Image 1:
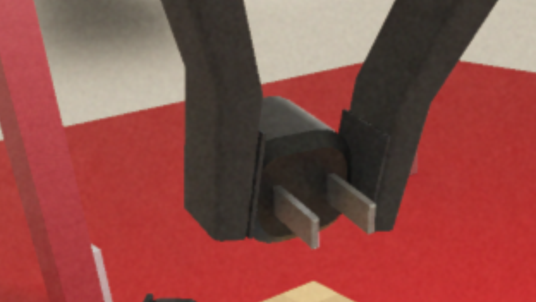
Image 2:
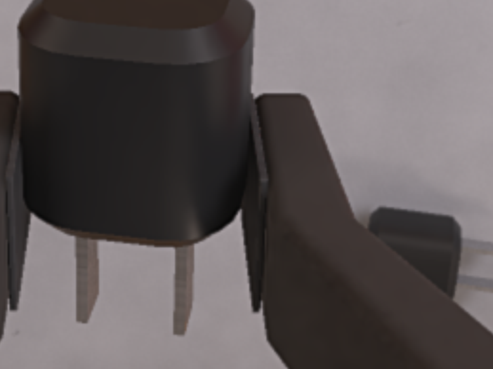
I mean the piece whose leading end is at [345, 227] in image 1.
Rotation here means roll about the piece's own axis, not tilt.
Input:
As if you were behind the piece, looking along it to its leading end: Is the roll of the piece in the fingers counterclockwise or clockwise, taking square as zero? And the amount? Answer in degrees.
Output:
Clockwise, 11°
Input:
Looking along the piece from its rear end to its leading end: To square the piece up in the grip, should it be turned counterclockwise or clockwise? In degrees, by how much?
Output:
Counterclockwise, 11°
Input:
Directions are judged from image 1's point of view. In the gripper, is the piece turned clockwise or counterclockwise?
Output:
Counterclockwise
